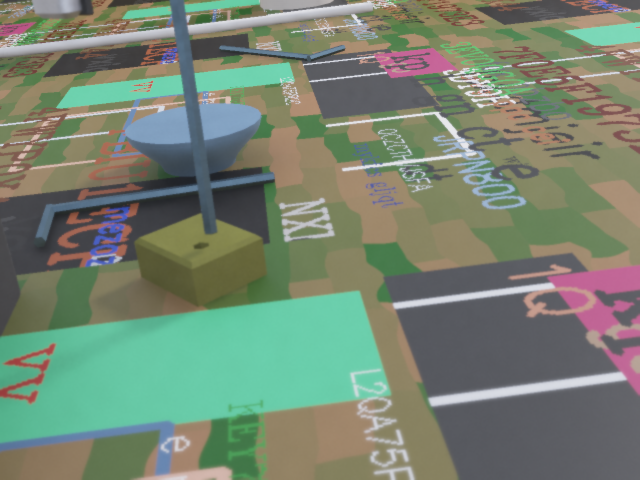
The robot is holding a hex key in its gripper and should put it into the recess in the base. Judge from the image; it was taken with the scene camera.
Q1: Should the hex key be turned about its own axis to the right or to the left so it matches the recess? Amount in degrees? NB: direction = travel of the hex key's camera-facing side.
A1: Unclear from this view: somewhere between 13° left and 19° right. A closer look or another angle would help.

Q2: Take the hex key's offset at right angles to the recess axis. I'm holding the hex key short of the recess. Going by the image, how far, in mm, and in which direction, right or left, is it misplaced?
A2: 3 mm, right

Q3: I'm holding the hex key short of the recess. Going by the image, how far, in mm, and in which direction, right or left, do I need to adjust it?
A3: 3 mm, left

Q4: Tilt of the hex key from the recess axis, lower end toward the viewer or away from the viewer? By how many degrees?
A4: Toward, 7°

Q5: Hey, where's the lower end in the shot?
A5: (211, 232)

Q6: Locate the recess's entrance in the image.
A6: (200, 245)

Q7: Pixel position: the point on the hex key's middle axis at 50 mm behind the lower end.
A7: (180, 24)

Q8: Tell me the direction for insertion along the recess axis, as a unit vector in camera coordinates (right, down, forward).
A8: [0.09, 0.91, 0.41]

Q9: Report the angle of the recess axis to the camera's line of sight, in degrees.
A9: 66°

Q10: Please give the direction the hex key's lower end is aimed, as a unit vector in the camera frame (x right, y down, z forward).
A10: [0.10, 0.95, 0.30]

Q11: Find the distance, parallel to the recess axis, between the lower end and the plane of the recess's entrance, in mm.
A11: 3 mm

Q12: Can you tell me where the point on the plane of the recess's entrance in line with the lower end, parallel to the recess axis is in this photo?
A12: (213, 245)
